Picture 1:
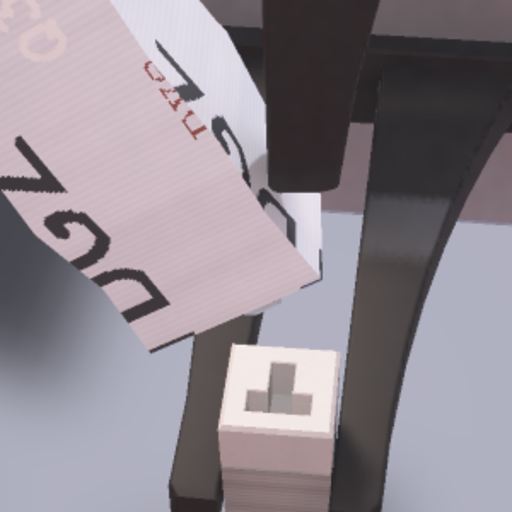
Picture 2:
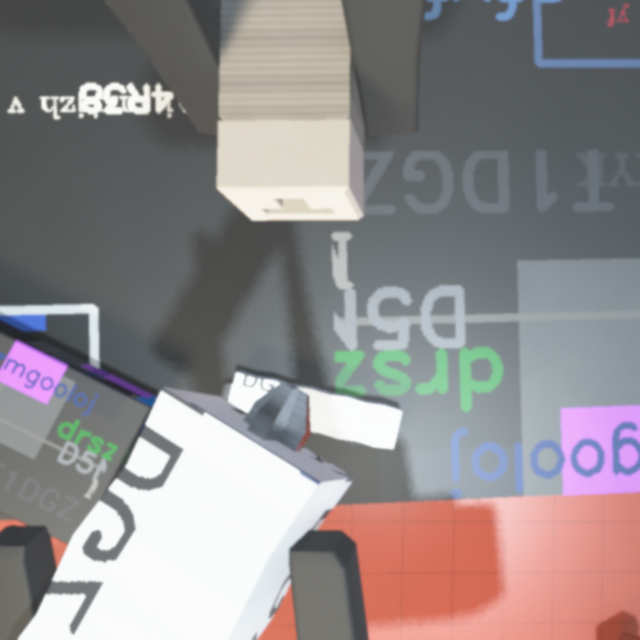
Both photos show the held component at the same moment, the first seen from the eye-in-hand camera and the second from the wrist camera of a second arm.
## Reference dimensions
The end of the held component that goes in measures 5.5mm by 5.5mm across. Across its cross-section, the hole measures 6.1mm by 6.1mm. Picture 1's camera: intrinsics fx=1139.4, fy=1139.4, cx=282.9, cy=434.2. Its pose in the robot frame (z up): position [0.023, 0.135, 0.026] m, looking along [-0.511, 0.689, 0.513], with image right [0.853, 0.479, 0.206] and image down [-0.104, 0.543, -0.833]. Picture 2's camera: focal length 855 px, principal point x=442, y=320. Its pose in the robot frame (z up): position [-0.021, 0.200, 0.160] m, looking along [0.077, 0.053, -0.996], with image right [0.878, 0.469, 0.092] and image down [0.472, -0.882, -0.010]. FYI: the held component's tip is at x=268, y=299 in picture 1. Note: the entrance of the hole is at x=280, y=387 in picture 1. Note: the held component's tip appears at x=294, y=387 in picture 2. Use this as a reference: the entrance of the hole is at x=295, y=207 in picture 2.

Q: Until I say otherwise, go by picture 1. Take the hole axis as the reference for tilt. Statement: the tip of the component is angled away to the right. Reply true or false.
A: true
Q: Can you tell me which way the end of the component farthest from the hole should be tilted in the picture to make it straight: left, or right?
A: Right
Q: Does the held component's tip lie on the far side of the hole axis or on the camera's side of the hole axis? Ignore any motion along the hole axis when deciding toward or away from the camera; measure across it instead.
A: Camera's side
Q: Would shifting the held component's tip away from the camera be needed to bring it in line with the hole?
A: Yes
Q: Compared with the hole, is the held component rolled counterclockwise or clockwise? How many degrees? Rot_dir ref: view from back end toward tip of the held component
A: Counterclockwise, 6°
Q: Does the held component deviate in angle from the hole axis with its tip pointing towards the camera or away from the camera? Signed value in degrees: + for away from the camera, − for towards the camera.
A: -4
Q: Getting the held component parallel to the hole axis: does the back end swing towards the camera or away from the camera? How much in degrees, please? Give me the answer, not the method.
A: Towards, 4°
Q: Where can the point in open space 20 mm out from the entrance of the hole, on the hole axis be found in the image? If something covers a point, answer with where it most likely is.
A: x=278, y=229
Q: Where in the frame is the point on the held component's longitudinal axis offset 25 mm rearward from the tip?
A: x=76, y=63
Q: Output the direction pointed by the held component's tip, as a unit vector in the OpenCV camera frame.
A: [0.51, 0.56, 0.66]
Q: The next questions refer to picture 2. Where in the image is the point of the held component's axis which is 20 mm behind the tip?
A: x=175, y=587
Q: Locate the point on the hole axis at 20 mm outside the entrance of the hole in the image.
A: x=292, y=440
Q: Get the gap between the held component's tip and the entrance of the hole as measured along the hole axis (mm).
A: 15.4 mm
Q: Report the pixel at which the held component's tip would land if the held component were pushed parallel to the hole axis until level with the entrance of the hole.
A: x=296, y=215
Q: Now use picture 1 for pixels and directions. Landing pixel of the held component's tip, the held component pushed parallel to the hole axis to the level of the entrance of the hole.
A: x=271, y=414
